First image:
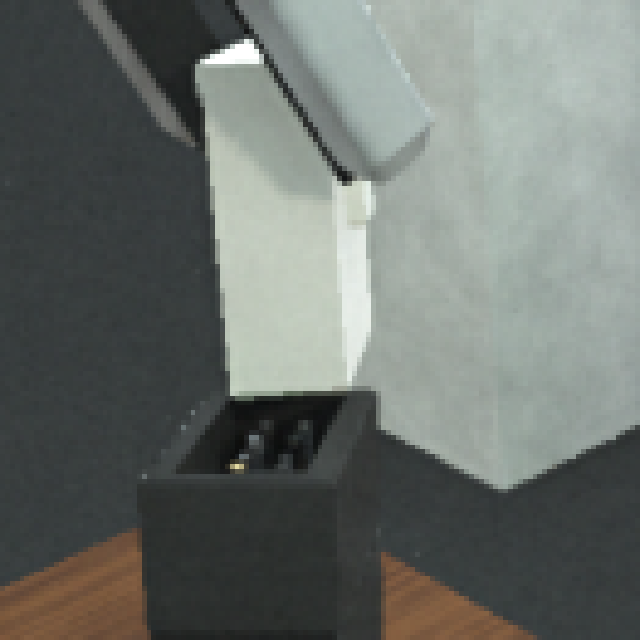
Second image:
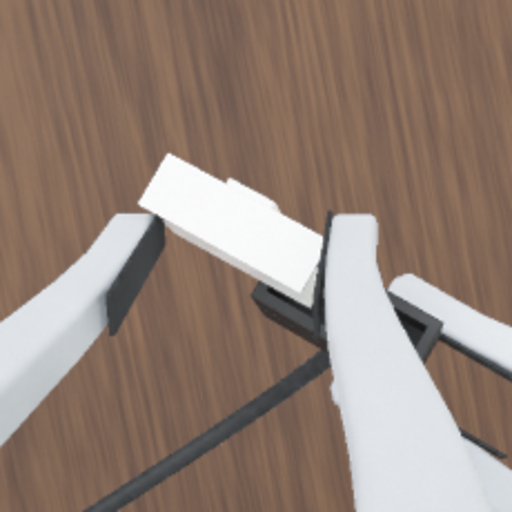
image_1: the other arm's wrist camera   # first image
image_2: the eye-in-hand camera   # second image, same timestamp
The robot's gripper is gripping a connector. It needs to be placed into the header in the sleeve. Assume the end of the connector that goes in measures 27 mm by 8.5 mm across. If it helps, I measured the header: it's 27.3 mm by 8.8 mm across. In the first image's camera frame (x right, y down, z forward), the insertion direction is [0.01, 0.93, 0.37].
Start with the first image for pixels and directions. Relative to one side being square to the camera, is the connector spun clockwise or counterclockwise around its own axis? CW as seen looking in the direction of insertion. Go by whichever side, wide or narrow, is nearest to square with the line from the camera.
clockwise

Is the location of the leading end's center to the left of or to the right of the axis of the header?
right

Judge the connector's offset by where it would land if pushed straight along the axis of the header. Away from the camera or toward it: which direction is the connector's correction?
Toward the camera.

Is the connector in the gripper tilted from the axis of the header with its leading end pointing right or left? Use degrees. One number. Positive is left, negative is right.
-2

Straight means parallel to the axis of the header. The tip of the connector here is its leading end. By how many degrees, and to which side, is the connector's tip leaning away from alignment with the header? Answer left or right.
2 degrees, right

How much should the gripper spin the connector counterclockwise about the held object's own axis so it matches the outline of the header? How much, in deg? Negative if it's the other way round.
-1

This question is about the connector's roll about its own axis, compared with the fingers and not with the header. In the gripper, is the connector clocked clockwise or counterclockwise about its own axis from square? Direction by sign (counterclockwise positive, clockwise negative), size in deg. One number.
-29
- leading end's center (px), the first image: [306, 362]
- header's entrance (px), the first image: [266, 430]
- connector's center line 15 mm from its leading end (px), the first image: [290, 162]
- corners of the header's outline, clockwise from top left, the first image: [232, 394], [347, 393], [307, 472], [172, 472]
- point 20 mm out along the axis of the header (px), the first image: [253, 134]
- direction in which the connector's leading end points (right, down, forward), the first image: [0.06, 0.93, 0.37]
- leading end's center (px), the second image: [254, 249]
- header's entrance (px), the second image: [346, 308]
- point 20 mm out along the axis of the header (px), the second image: [341, 287]
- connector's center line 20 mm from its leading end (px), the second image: [236, 226]
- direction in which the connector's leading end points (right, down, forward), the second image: [0.05, 0.14, 0.99]
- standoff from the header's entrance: 1.4 mm
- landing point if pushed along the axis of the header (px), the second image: [255, 251]
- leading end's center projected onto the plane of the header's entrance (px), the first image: [307, 381]

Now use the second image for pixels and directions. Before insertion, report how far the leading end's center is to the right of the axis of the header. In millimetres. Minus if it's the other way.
-15.9

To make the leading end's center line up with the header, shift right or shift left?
right
